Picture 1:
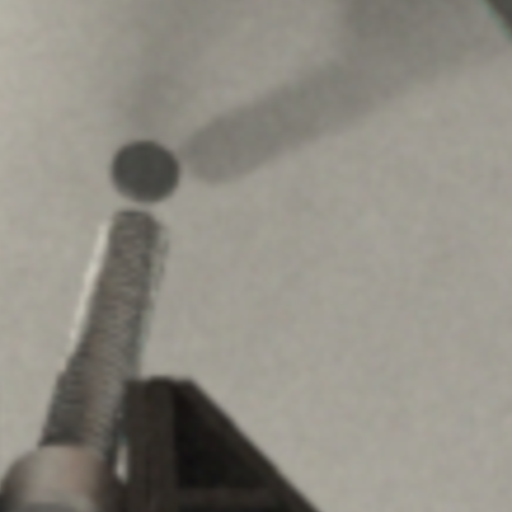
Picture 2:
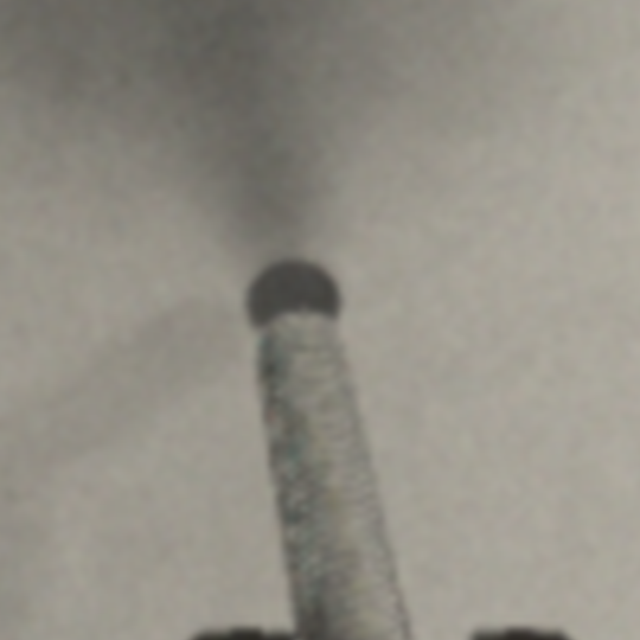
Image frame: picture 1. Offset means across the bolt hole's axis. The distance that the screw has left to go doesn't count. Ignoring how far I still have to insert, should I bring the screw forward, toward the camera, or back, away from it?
I should bring it forward.
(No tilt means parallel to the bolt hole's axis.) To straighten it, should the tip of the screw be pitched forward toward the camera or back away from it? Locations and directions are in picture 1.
The tip should be pitched forward toward the camera.
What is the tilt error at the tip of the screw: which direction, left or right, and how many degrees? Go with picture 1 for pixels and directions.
Right, 2°
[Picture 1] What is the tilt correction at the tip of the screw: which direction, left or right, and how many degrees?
Left, 2°
